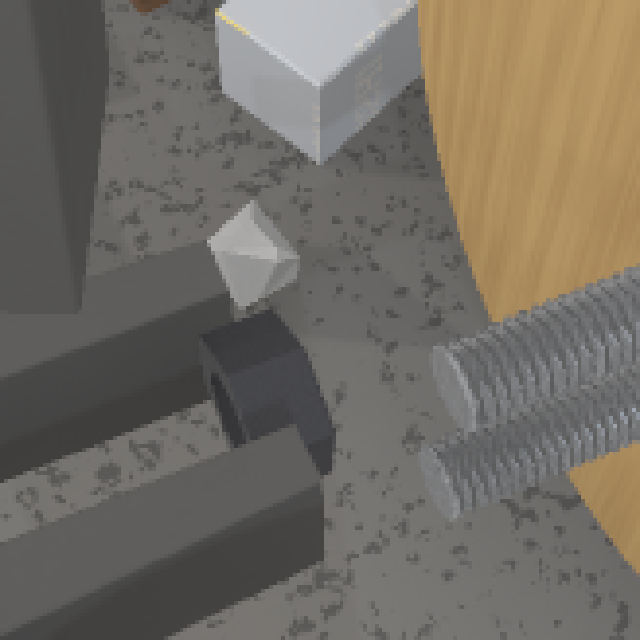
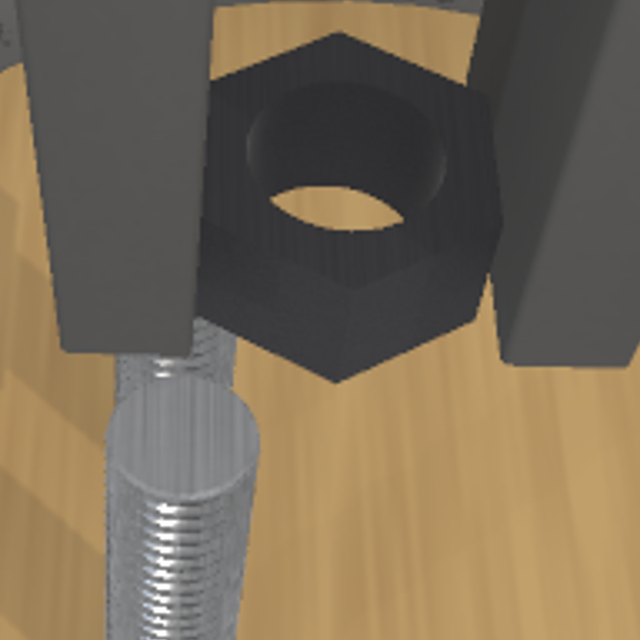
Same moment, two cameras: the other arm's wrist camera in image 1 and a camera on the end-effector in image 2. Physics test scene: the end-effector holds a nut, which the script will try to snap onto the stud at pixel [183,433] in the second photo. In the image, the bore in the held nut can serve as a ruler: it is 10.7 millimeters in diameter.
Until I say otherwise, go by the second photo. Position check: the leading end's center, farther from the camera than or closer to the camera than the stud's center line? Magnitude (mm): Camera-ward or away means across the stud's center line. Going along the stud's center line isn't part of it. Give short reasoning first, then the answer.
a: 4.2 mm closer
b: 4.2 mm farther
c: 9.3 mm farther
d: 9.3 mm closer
The second photo: leading end at (329, 256), stud at (183, 433)
The first photo: leading end at (304, 389), stud at (450, 390)
Let g be the gap along the axis, d the offset away from the second photo's camera, and s the offset to the right in the second photo
s ≈ 7.5 mm
In the second photo it looks 10.7 mm out along the axis: 0.58 g + 0.81 d - 0.05 s = 10.7
In the first photo it looks 14.3 mm out along the axis: 0.96 g + 0.25 d + 0.08 s = 14.3
Solving: g = 13.2 mm, d = 4.2 mm
So: b
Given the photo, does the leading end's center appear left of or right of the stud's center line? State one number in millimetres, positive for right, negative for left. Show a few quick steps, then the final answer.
Leading end at (329, 256), stud at (183, 433)
Gap along the axis ≈ 13.1 mm
Pushed straight on, it lands at (306, 392)
Its miss has a component of 118.2 px right
Scale that way ≈ 15.79 px/mm
Offset = 118.2 / 15.79 = 7.5 mm
So: +7.5
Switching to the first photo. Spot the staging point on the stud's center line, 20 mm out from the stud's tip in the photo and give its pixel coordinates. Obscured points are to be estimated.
(272, 463)
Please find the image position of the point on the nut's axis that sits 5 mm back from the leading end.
(260, 406)
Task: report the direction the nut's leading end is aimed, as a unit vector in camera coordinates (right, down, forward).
[0.91, -0.36, 0.20]
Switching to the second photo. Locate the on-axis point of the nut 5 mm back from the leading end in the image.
(338, 197)
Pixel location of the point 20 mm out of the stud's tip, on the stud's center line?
(197, 214)
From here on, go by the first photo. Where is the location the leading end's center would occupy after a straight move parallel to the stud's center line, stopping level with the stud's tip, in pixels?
(415, 345)
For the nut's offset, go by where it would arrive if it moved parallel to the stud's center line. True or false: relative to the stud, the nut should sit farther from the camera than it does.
False
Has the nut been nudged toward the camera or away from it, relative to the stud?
Away from it
